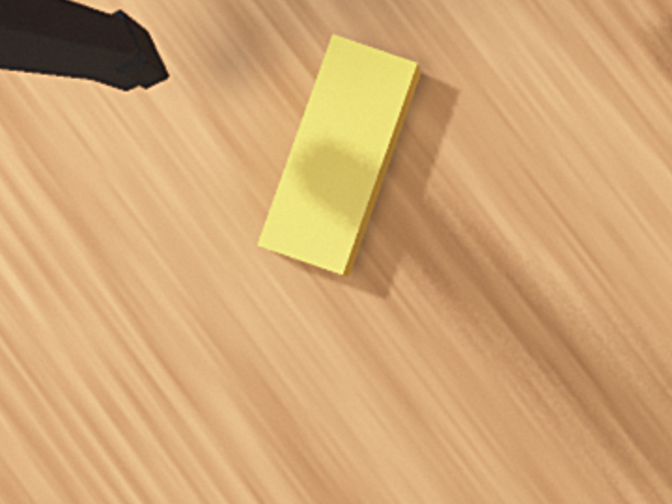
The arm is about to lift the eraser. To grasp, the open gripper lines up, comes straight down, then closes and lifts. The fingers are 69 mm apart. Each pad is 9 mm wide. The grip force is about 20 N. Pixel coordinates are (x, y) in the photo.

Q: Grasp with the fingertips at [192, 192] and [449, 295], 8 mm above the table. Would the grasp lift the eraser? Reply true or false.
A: true
